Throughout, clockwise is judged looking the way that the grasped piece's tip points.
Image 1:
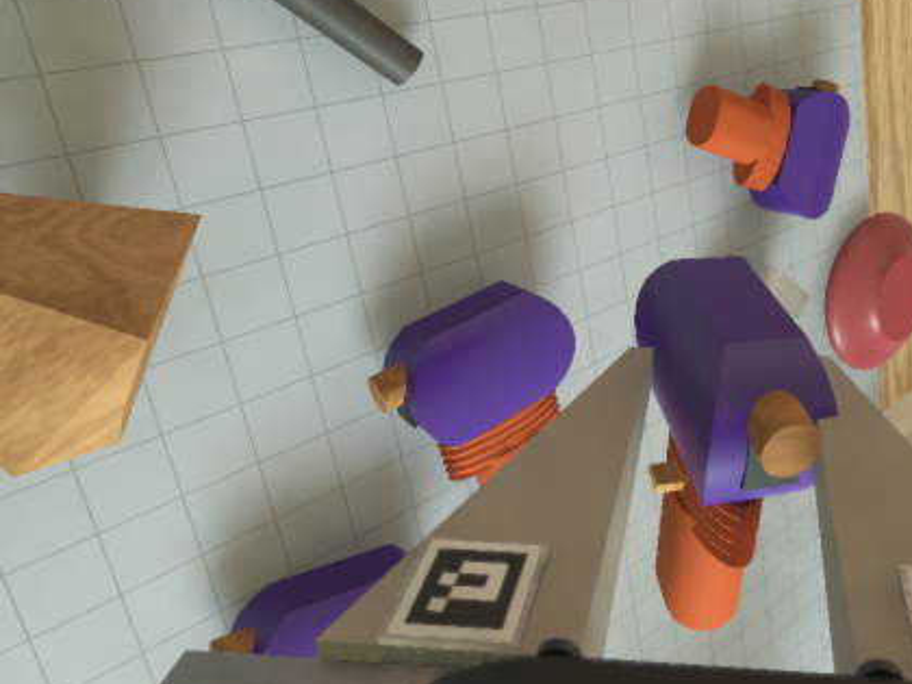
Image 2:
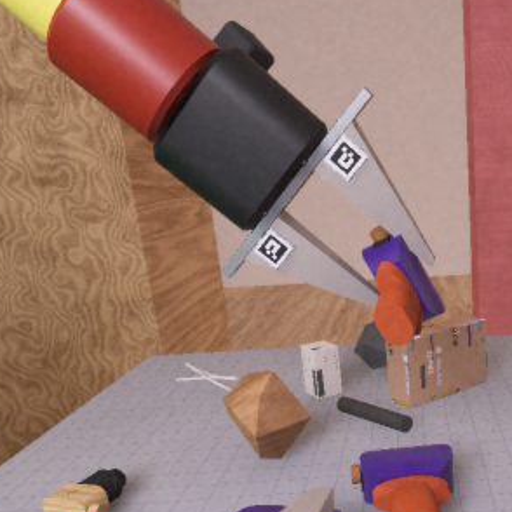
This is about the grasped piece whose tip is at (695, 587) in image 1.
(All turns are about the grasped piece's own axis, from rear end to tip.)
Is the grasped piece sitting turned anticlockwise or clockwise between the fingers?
Anticlockwise
